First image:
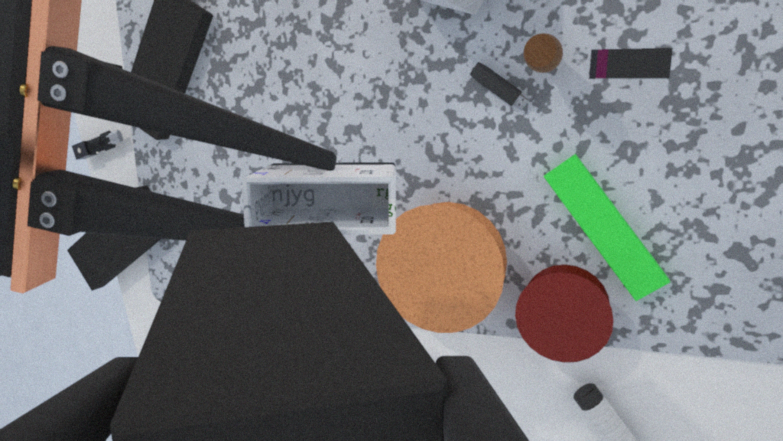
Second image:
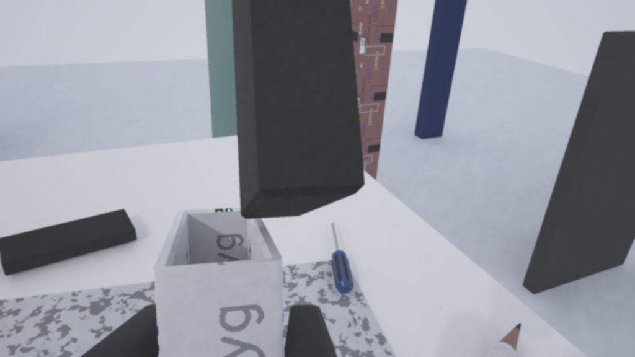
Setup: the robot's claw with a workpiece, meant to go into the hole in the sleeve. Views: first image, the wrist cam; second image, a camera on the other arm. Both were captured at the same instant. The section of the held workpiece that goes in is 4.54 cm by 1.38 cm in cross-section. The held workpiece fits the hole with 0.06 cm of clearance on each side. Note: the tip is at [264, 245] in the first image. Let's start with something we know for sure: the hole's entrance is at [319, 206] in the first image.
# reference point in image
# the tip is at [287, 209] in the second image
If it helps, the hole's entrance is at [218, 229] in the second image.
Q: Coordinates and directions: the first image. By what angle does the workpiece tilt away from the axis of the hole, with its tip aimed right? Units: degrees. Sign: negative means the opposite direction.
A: -15
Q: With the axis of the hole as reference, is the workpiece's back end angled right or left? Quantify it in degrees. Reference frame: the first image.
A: right, 15°
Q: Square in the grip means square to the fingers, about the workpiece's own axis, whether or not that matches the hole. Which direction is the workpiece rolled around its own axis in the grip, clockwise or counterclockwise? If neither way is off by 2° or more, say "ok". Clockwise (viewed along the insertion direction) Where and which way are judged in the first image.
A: ok
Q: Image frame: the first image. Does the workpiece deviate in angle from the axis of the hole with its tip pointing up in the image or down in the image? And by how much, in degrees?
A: 0°
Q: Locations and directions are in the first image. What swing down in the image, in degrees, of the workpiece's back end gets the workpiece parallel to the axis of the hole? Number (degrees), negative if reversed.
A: 0
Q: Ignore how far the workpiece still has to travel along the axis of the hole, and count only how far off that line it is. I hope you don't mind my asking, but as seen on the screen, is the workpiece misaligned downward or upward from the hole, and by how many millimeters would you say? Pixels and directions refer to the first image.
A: Downward, 12.0 mm
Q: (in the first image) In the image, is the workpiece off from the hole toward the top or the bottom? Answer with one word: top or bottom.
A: bottom
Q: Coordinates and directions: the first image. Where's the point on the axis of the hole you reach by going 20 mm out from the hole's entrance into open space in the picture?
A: [310, 218]
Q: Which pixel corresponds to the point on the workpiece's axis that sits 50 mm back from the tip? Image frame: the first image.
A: [272, 296]
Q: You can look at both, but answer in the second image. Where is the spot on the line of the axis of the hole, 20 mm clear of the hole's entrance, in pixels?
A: [214, 132]
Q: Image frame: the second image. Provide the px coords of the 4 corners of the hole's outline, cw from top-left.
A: [186, 211], [246, 207], [267, 257], [170, 264]
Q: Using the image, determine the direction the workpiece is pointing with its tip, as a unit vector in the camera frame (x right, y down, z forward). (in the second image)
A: [0.07, 0.99, -0.14]
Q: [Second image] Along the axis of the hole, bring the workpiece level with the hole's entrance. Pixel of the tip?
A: [287, 246]
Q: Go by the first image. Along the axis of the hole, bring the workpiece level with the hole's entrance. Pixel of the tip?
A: [269, 240]
